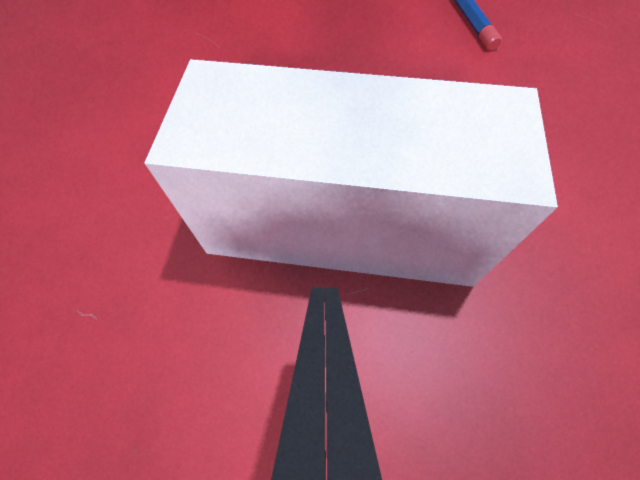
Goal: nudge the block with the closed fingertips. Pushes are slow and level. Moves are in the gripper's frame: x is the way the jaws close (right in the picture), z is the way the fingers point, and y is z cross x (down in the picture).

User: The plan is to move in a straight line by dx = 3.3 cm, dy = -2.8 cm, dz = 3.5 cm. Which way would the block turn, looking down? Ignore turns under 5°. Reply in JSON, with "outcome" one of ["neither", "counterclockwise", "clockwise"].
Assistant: {"outcome": "counterclockwise"}
